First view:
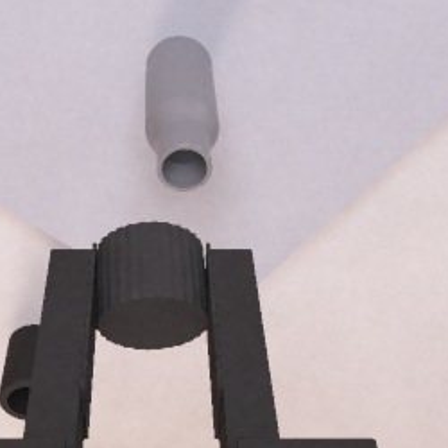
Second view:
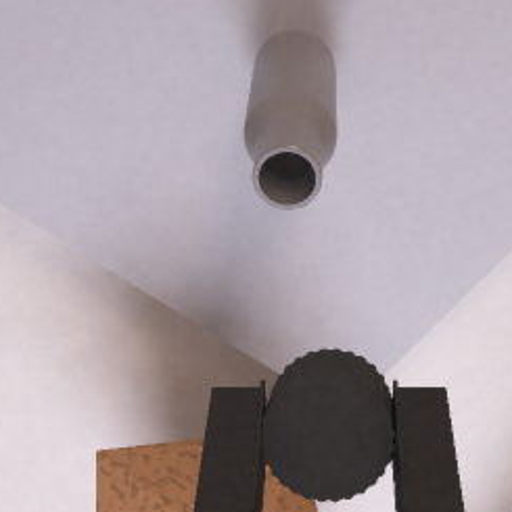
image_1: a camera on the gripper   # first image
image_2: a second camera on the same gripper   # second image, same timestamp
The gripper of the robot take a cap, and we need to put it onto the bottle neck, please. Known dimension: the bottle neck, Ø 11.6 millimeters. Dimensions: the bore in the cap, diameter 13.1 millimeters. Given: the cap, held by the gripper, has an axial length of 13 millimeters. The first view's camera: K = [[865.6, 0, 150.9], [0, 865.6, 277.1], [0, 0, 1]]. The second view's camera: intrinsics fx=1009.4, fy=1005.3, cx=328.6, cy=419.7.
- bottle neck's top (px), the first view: (184, 169)
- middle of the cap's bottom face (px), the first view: (149, 251)
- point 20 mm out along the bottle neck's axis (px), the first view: (187, 224)
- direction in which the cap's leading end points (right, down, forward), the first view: [-0.04, -0.86, 0.52]
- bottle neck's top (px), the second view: (287, 178)
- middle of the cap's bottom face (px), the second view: (331, 407)
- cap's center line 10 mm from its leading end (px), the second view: (328, 432)
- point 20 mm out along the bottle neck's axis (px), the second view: (283, 238)
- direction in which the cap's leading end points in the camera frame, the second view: [0.04, -0.33, 0.94]
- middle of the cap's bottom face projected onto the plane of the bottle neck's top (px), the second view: (330, 245)
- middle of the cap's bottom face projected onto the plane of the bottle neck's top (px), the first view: (149, 115)

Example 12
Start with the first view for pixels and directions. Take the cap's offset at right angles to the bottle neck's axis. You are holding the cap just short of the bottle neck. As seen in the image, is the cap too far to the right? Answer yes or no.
No

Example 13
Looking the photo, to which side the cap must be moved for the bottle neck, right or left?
Right

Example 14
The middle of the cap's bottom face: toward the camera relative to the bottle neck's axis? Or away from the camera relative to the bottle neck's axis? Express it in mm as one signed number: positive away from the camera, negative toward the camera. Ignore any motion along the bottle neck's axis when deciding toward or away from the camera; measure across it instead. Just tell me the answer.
-12.7

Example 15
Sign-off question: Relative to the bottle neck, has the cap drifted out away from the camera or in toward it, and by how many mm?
In toward the camera, 12.7 mm

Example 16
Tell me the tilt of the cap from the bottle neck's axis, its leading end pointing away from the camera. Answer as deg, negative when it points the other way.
-20

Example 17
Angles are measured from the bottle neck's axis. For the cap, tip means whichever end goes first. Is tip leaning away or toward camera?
toward
